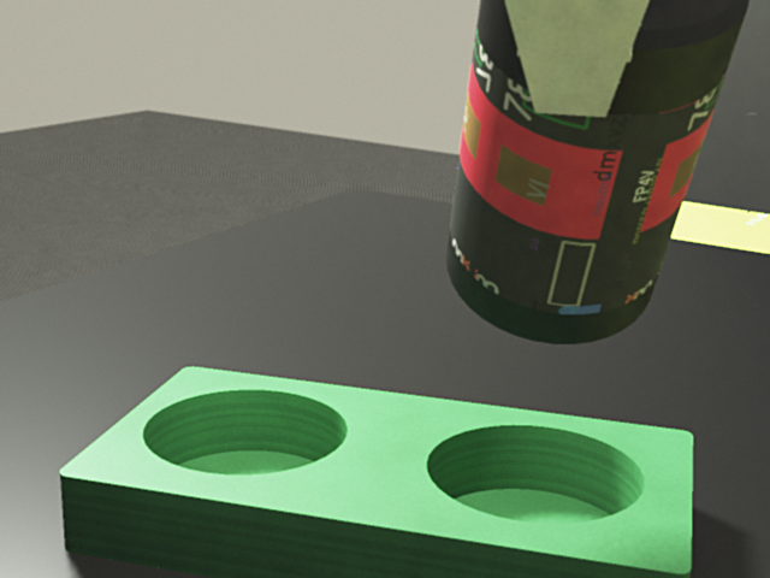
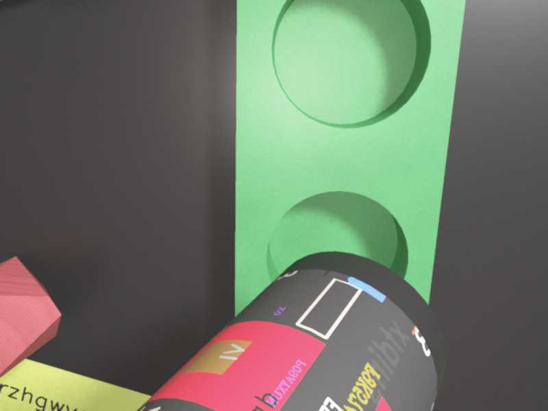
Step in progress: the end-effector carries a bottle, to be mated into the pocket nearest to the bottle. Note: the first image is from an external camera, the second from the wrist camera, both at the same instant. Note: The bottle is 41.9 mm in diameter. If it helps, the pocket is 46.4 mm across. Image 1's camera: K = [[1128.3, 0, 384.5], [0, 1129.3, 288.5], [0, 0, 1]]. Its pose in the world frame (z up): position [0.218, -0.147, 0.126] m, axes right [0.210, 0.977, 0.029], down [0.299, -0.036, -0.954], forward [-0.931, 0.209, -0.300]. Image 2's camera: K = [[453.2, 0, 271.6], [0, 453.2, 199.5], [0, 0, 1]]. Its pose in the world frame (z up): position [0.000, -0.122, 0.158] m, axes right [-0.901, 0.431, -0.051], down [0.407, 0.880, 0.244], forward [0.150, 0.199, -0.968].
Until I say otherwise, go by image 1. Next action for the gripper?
Tilt the bottle's back end 6.1 degrees left and 28.8 degrees away from the camera, pivoting on its leading end. Then guide it straight in.
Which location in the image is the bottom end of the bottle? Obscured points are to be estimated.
(547, 272)
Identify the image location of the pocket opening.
(534, 469)
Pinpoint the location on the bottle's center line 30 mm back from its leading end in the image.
(574, 158)
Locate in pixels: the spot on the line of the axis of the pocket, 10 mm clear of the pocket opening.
(537, 426)
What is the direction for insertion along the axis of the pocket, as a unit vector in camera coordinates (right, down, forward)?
[-0.03, 0.95, 0.30]
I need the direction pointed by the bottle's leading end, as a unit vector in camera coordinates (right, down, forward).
[-0.06, 0.68, 0.73]
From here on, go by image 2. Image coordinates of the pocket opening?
(336, 259)
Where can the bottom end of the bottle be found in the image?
(354, 328)
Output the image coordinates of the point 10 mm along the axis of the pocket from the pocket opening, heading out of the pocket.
(339, 271)
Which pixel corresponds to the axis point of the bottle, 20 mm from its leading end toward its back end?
(317, 385)
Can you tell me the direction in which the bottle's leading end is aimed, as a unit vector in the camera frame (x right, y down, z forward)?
[0.51, -0.34, 0.79]
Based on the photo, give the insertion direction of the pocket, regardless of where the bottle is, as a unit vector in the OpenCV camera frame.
[0.05, -0.24, 0.97]
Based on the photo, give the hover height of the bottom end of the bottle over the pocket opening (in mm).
44 mm
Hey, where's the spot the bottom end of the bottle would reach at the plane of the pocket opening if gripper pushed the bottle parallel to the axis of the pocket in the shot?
(337, 259)
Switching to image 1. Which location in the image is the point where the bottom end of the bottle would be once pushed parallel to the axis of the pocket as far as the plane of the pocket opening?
(533, 469)
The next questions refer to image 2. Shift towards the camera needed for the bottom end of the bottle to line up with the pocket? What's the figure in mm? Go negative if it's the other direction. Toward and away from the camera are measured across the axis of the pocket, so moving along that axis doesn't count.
0
